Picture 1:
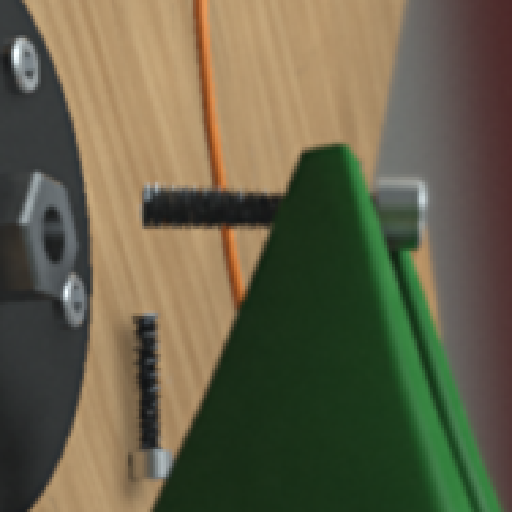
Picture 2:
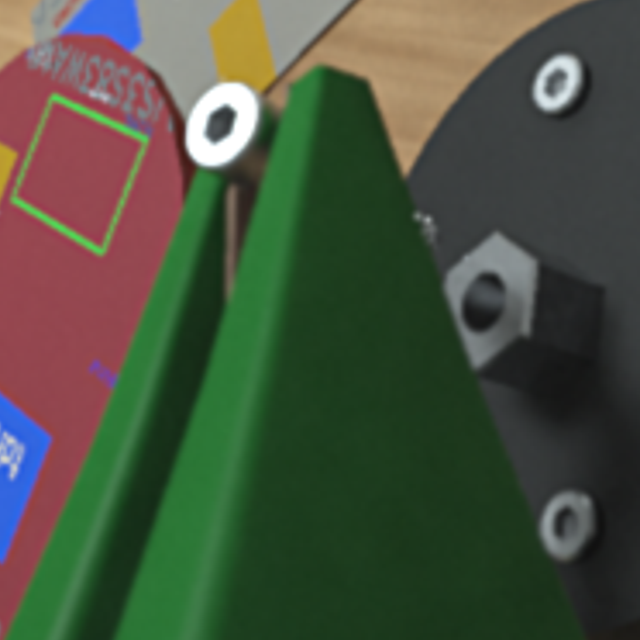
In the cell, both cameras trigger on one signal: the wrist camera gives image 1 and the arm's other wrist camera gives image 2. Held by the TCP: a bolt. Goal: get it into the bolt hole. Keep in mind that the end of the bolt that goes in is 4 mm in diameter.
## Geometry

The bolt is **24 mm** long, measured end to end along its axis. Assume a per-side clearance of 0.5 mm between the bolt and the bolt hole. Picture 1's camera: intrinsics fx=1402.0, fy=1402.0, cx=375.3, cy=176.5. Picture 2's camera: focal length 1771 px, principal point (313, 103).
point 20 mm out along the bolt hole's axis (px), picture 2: (281, 231)

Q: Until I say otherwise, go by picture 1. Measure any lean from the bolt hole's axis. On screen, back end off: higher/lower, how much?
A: Lower, 7°
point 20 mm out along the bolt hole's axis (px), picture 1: (284, 215)
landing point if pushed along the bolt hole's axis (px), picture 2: (488, 270)
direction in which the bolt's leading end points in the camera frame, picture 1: [-1.00, -0.03, -0.04]
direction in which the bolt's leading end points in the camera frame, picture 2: [0.59, 0.39, 0.71]
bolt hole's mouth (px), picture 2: (483, 302)

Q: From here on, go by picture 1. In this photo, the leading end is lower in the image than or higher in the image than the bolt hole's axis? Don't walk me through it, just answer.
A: higher

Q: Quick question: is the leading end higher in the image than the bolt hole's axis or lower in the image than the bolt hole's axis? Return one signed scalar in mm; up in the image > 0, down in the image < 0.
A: 1.7

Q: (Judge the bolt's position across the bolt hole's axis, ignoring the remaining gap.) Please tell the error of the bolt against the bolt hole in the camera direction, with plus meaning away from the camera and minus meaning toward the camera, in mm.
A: +1.8 mm

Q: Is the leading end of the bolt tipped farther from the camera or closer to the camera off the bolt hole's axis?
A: closer

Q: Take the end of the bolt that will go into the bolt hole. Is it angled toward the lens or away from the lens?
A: Toward the lens
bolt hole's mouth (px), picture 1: (53, 235)
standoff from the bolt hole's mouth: 7.5 mm
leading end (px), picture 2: (417, 244)
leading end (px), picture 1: (143, 206)
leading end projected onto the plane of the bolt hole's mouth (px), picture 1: (59, 213)
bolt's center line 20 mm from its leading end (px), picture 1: (379, 213)

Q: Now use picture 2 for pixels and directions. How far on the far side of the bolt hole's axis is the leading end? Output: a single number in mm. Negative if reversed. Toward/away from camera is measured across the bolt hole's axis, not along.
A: 0.6
